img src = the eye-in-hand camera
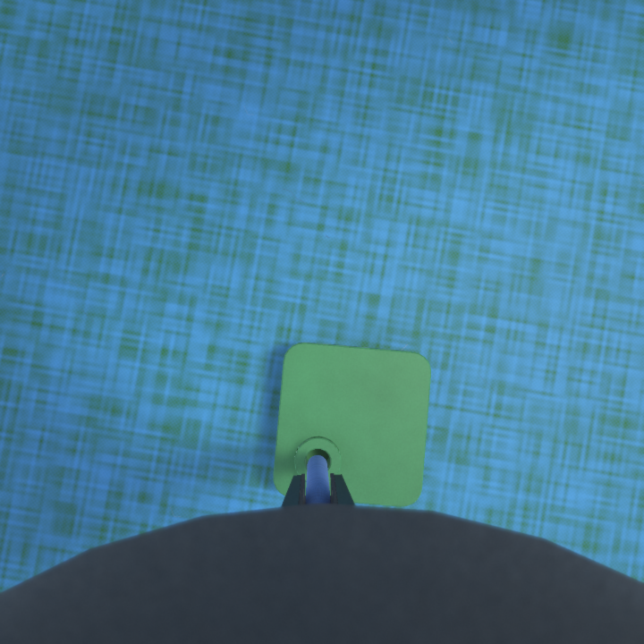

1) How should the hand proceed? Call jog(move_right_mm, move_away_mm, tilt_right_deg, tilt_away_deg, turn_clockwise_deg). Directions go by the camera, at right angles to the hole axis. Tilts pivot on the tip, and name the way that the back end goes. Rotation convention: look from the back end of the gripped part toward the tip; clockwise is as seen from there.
jog(0.3, 0.7, 0, 0, 0)
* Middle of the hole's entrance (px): (317, 461)
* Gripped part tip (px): (317, 465)
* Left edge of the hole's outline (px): (305, 462)
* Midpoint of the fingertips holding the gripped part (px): (318, 496)
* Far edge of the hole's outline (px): (318, 474)
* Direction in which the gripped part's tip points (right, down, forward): [-0.02, 0.03, 1.00]
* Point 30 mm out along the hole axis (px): (318, 485)
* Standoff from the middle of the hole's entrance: 7.4 mm
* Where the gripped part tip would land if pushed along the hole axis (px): (317, 460)
